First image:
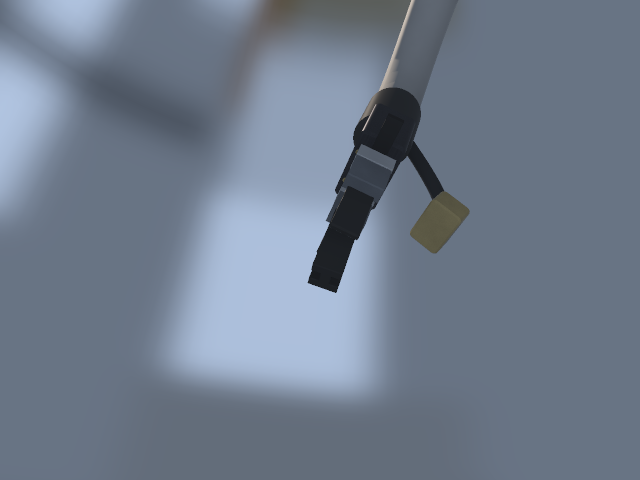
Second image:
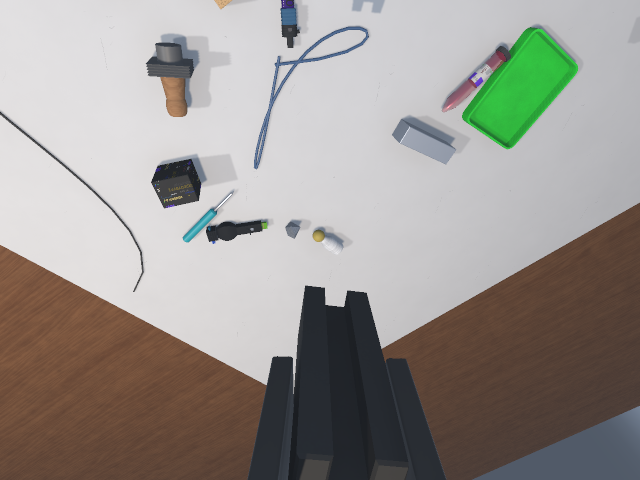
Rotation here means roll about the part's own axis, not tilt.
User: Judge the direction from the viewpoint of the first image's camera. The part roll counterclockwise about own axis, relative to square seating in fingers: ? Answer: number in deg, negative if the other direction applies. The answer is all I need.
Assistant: 7
